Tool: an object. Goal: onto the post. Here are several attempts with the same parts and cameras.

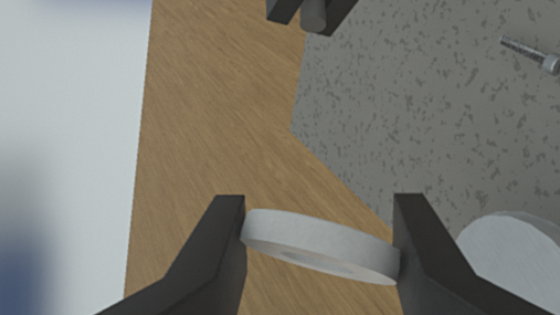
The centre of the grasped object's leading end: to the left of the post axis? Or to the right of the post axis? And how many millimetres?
Right, 2 mm

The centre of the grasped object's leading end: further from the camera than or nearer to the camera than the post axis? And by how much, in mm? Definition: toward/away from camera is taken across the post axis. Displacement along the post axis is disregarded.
0 mm

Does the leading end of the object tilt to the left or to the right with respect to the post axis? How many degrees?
Right, 15°

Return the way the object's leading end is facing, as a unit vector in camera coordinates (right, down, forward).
[0.25, -0.87, 0.42]

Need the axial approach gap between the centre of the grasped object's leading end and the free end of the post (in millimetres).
49 mm

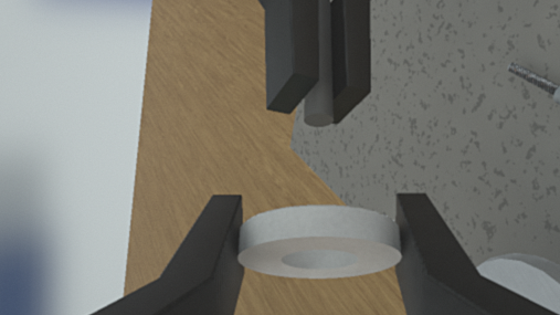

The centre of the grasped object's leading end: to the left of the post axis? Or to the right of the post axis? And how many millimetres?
0 mm

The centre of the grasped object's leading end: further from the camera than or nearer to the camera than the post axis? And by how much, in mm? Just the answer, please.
0 mm

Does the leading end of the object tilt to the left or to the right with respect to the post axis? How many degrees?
0°

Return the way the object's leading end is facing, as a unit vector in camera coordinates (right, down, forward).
[-0.01, -0.83, 0.55]

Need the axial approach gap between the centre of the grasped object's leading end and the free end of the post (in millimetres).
23 mm

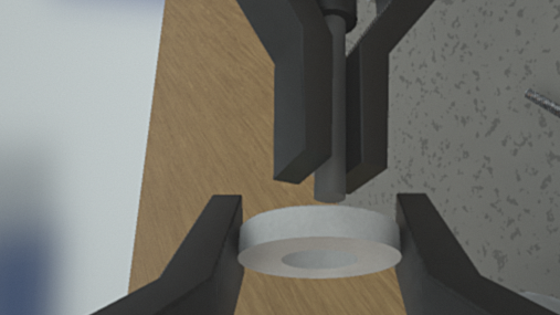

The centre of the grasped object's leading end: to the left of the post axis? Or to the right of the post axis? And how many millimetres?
Left, 2 mm

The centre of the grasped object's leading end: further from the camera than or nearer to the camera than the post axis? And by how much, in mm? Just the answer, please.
0 mm

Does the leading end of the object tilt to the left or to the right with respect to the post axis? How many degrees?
Left, 2°

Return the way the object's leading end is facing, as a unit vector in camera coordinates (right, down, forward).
[-0.01, -0.83, 0.55]

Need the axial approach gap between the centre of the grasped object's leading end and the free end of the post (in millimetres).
6 mm
